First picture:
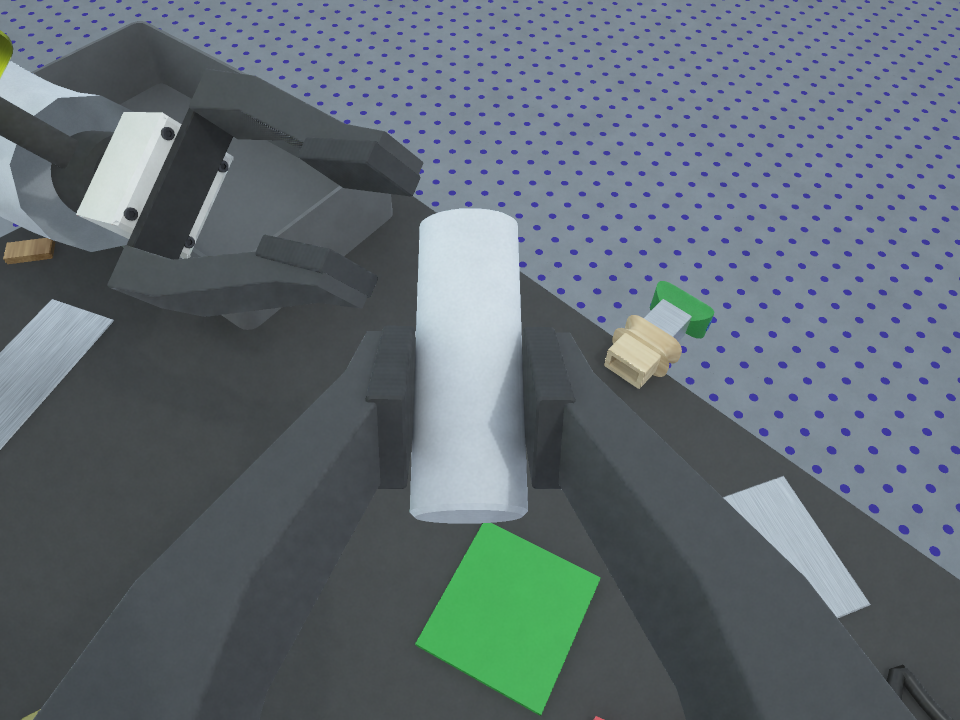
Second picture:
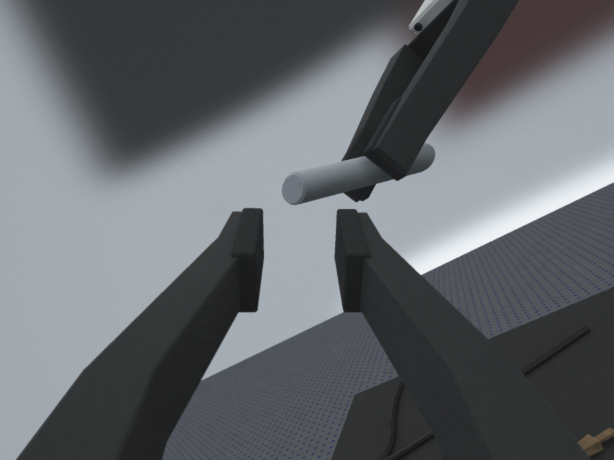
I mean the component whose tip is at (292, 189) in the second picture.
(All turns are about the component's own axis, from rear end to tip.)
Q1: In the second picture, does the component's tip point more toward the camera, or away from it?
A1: Toward
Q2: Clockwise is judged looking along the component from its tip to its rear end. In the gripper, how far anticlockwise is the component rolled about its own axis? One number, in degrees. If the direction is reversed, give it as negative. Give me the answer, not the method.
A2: -3.2
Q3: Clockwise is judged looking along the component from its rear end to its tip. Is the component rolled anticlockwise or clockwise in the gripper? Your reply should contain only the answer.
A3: Anticlockwise
